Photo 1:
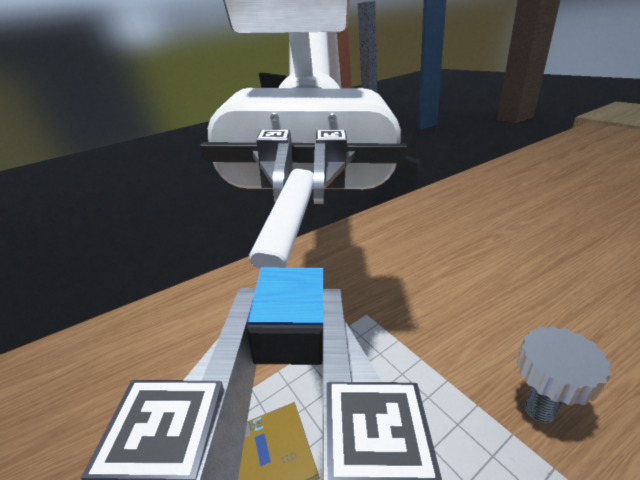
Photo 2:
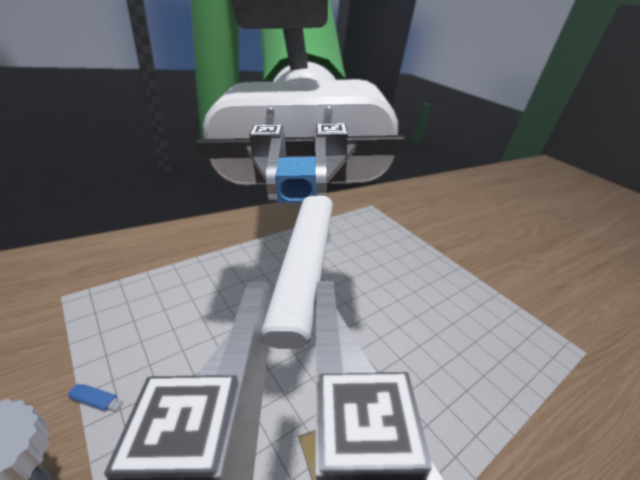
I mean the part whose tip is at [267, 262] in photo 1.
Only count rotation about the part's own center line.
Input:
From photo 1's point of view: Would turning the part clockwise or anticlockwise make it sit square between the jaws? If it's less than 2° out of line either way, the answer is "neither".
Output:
anticlockwise
